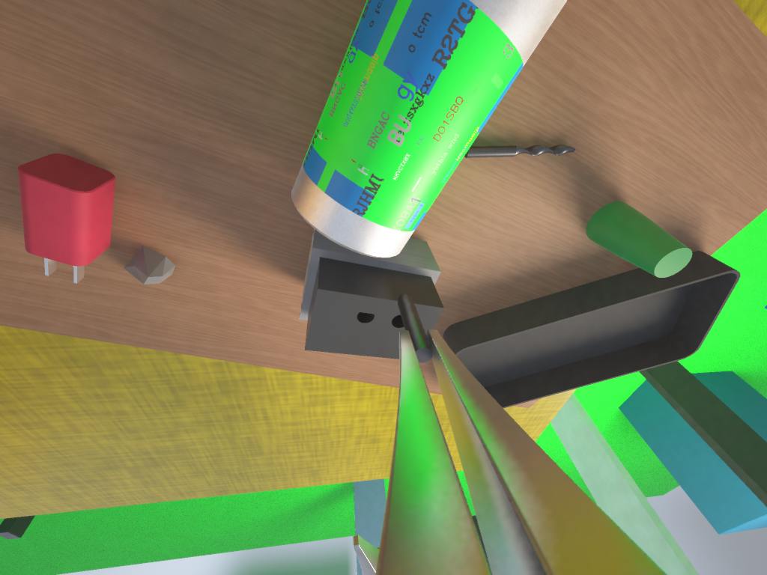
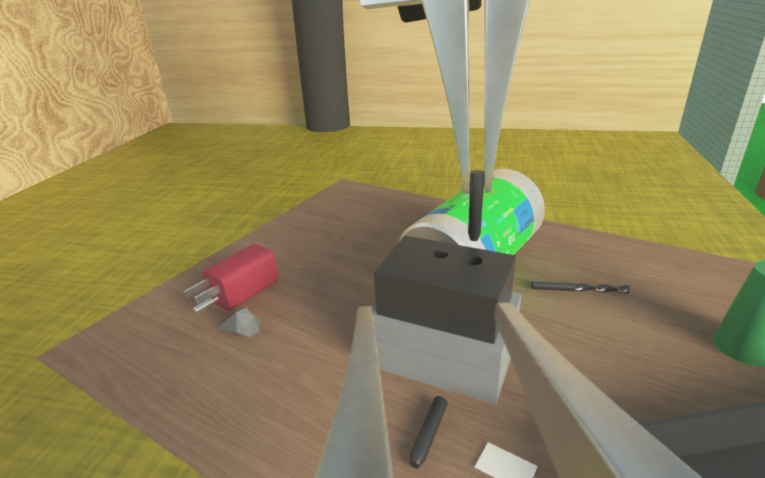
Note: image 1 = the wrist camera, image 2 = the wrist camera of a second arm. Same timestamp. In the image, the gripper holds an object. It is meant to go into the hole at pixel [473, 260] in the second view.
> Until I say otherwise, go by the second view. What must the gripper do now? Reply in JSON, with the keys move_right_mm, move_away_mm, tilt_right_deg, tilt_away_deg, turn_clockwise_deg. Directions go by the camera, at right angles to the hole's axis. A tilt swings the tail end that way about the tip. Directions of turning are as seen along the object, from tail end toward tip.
{"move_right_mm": 0.5, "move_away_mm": -19.0, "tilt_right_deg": 0, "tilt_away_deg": -6, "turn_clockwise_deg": 0}
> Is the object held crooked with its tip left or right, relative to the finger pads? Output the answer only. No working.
Left
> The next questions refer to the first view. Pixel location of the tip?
(403, 297)
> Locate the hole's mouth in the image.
(400, 321)
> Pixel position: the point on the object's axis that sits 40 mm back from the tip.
(422, 353)
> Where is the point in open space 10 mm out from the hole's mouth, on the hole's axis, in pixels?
(403, 334)
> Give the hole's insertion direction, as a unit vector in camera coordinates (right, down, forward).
[-0.13, -0.61, 0.78]
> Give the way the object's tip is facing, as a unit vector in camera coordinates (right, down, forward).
[-0.13, -0.53, 0.84]
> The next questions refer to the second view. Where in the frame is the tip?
(473, 239)
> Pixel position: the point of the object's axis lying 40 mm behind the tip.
(477, 173)
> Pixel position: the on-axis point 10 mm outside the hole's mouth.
(474, 244)
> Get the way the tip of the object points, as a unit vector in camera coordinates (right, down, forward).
[0.03, 0.91, 0.40]
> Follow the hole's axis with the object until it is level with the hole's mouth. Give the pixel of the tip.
(473, 243)
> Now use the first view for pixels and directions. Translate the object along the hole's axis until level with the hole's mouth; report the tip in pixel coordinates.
(402, 294)
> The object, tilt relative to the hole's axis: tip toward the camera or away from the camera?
Away
